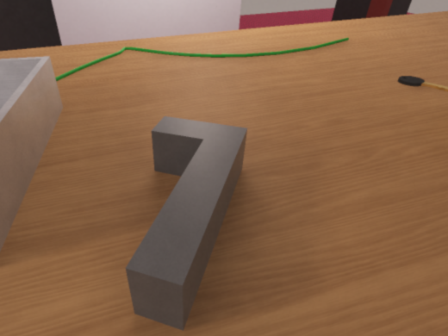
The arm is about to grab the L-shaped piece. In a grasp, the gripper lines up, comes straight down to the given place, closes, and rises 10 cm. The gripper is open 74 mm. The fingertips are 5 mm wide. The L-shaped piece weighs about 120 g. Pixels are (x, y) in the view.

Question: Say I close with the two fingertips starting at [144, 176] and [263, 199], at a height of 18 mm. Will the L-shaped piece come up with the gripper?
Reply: Yes
